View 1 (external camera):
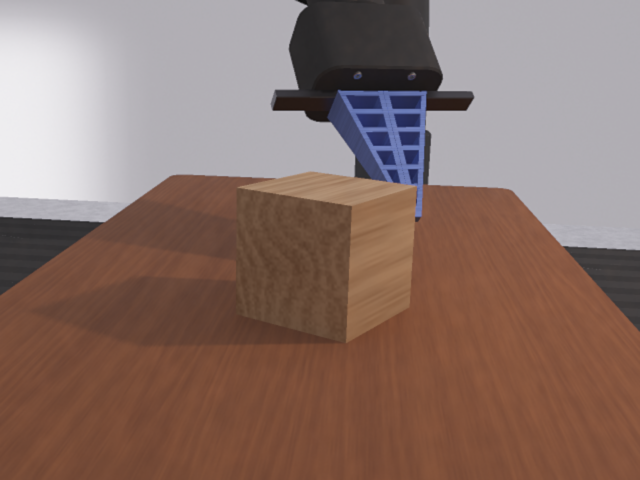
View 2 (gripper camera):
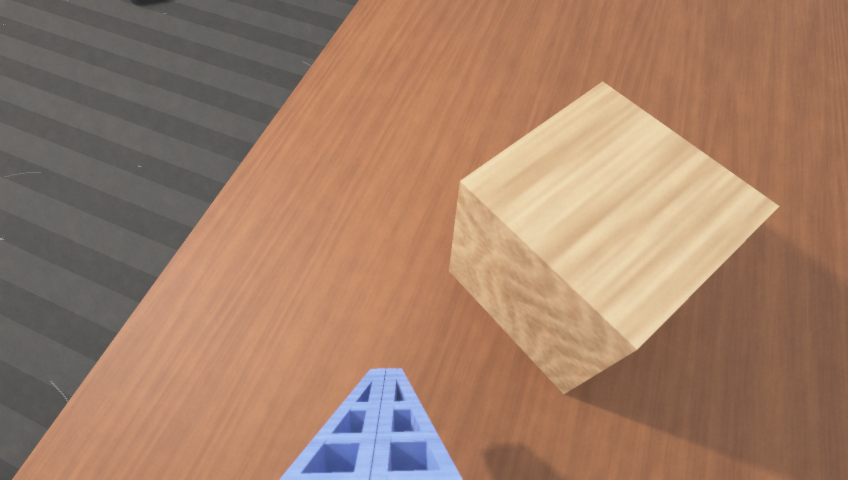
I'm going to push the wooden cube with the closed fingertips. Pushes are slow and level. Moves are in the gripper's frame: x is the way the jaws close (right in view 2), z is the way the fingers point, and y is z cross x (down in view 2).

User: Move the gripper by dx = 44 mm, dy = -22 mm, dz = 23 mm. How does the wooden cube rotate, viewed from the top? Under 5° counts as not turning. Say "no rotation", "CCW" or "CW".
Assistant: no rotation
